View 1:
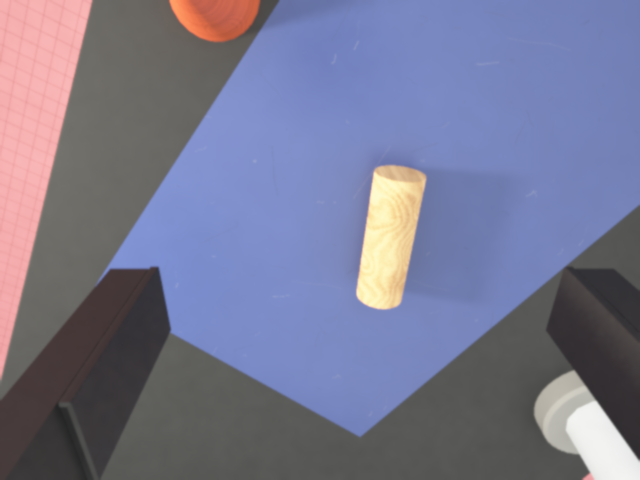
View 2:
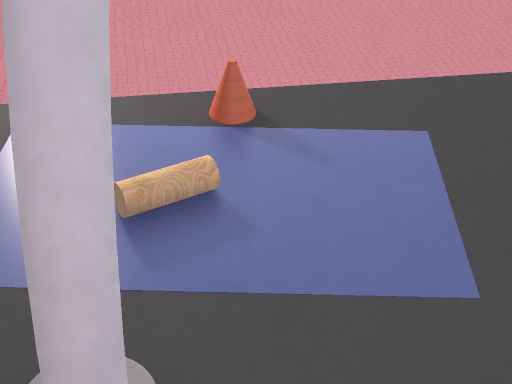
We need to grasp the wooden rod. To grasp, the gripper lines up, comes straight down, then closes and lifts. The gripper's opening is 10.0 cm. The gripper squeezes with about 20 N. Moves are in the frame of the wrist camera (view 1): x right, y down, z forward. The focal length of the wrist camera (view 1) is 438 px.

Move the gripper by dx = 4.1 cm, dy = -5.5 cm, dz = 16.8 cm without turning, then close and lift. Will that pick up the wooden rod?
Yes

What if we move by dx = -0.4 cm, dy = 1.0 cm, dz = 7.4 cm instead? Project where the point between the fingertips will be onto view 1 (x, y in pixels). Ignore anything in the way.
(333, 299)

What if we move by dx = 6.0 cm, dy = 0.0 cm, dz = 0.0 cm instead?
(590, 298)

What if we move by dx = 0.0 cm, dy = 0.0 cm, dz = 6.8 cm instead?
(344, 276)

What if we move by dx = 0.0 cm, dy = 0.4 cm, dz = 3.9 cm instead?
(349, 296)

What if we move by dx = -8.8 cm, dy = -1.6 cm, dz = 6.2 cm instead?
(125, 236)

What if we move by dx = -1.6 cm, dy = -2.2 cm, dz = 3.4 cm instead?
(302, 219)

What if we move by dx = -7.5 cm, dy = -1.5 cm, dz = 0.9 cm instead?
(87, 241)
